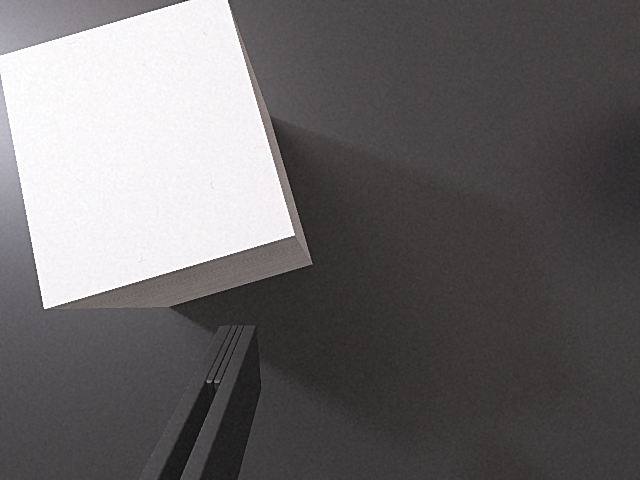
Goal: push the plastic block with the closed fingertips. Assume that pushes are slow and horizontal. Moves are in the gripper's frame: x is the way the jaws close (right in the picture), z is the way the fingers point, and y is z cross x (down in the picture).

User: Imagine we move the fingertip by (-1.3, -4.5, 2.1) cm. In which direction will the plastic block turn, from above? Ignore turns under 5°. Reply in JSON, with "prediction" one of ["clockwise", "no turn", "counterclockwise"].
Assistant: {"prediction": "counterclockwise"}
